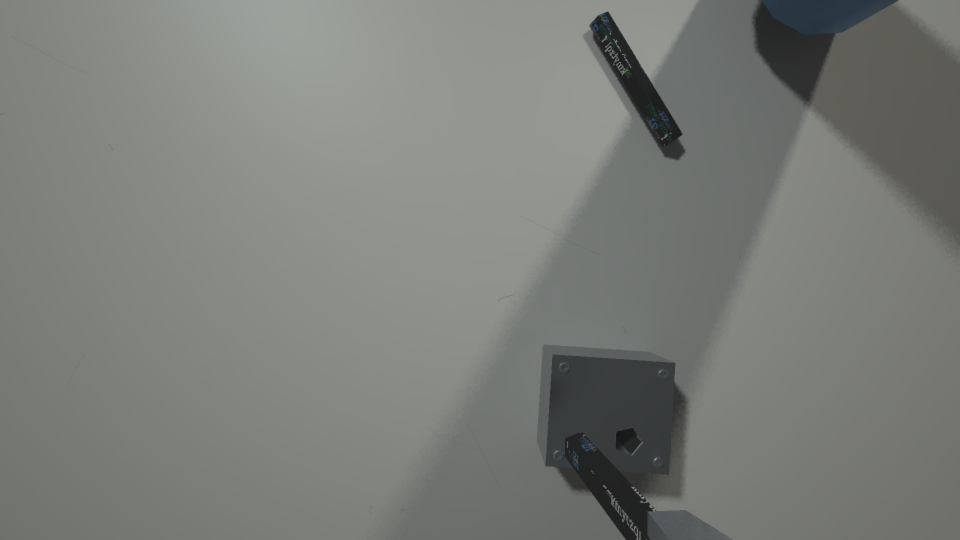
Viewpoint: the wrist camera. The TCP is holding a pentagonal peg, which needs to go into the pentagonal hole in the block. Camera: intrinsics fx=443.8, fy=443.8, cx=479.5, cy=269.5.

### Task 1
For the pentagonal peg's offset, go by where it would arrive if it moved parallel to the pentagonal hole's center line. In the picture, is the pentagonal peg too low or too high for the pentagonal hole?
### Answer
It's too high in the picture.
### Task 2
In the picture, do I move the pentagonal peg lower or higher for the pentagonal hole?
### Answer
Move it lower in the picture.
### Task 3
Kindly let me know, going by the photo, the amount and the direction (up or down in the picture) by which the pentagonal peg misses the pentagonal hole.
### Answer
Up, 10.6 mm
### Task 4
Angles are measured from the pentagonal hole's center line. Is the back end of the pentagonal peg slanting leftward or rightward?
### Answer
It slants rightward.
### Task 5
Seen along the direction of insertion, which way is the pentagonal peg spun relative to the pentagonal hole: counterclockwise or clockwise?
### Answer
It's spun counterclockwise.
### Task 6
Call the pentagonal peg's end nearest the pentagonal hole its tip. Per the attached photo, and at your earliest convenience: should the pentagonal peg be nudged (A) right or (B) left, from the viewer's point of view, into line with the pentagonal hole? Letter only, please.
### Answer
A
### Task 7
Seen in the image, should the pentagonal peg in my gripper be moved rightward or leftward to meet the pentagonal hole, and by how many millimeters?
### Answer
Rightward, 30.5 mm
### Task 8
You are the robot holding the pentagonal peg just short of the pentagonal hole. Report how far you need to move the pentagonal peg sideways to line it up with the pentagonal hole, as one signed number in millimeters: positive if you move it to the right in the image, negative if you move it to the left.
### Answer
+30.5 mm
